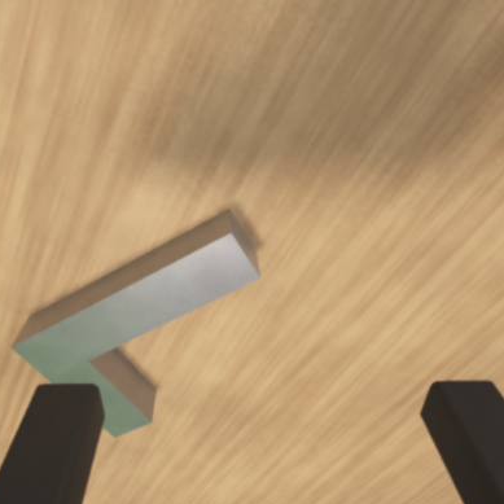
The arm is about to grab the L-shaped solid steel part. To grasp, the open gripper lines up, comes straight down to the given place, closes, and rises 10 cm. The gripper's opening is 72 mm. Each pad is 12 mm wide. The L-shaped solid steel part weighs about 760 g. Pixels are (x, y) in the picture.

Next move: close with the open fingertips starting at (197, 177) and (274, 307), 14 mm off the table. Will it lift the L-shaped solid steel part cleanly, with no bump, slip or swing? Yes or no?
No
